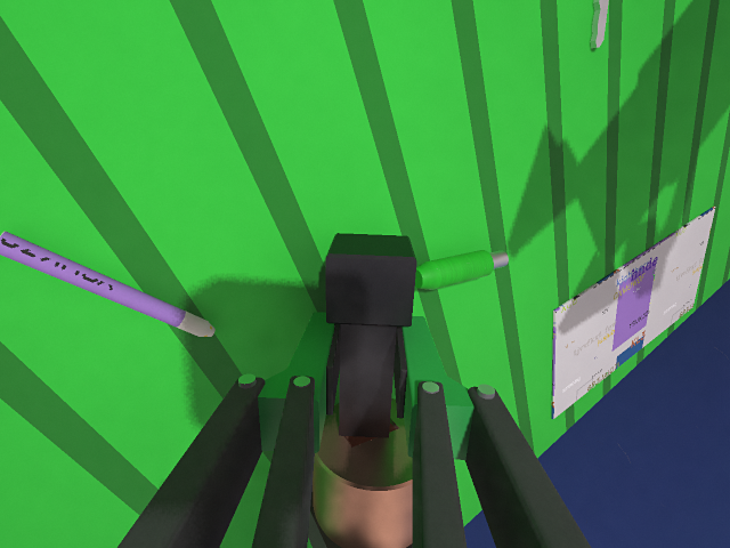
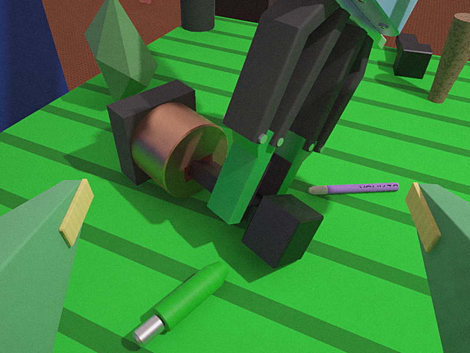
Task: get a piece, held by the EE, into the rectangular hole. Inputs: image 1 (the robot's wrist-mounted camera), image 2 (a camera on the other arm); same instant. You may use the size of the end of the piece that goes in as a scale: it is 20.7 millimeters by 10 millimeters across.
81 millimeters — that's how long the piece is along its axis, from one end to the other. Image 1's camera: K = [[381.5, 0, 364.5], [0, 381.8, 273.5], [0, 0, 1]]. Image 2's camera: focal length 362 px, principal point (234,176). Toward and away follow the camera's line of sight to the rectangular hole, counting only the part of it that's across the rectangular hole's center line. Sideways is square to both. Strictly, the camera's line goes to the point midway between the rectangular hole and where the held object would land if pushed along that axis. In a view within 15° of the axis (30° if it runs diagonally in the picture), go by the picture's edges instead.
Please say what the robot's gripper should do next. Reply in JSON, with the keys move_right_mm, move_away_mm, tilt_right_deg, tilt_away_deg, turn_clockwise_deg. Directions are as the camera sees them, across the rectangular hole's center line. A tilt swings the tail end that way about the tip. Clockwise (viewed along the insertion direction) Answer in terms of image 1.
{"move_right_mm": 2.0, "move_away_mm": 0.4, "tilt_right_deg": 0, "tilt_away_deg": 0, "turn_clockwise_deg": -31}
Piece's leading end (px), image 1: (364,428)
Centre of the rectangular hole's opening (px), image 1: (369,428)
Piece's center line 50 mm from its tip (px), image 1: (368,322)
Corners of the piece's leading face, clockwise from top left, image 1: (340,418), (388,421), (388,438), (338,435)
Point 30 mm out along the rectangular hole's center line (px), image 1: (371,367)
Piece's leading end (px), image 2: (201,167)
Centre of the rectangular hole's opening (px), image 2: (198,167)
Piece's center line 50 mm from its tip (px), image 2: (257,210)
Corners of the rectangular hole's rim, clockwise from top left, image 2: (185,168), (211,154), (211,167), (186,181)
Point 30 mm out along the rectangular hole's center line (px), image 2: (231,192)
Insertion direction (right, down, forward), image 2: [-0.69, -0.49, 0.53]
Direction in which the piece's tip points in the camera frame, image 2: [-0.69, -0.49, 0.53]
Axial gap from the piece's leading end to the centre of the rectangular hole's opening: 0.1 mm
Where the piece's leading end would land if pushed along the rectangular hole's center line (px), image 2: (201,167)
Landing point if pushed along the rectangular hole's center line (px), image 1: (364,428)

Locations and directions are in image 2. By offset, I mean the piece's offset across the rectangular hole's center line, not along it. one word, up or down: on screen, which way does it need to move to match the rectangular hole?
down

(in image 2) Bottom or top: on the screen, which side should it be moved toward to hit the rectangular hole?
bottom
